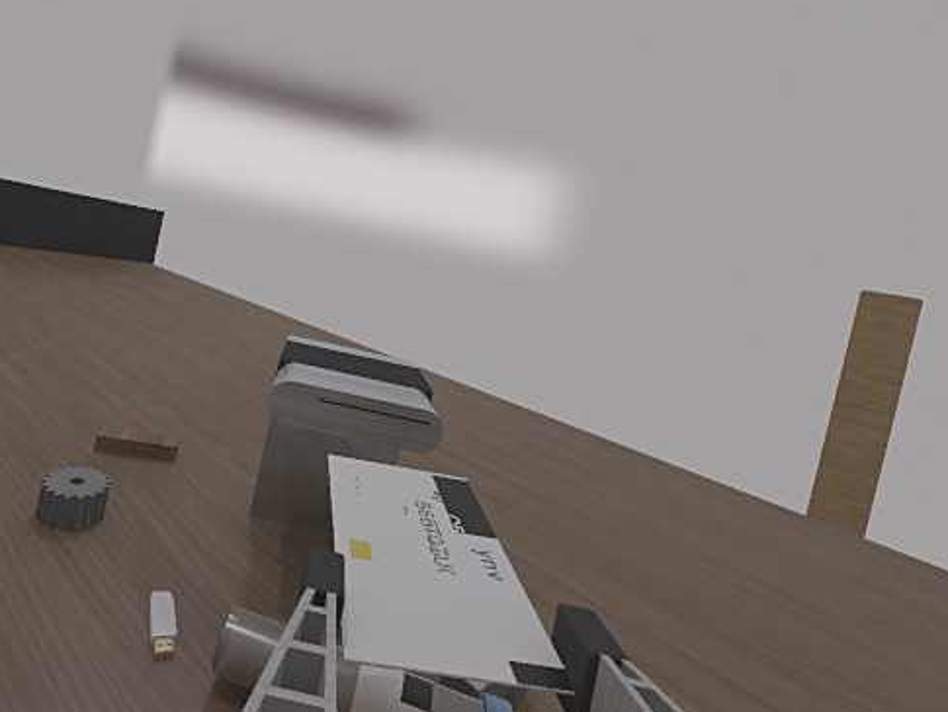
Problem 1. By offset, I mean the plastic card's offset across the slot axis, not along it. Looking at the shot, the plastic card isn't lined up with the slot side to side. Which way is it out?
Right
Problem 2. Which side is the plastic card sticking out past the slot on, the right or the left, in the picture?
right
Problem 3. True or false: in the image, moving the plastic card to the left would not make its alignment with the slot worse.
True
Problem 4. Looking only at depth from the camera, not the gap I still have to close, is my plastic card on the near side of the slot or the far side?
It's on the far side.
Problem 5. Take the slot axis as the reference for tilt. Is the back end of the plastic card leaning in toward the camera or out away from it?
away
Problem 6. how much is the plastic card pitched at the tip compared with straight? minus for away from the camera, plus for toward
+8°
